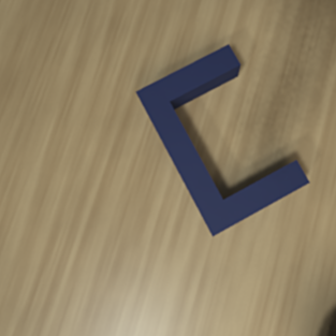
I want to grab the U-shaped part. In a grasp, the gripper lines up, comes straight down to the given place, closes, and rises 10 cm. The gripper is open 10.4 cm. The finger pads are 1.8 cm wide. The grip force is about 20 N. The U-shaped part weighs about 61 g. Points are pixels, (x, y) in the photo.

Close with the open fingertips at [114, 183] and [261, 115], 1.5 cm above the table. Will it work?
Yes
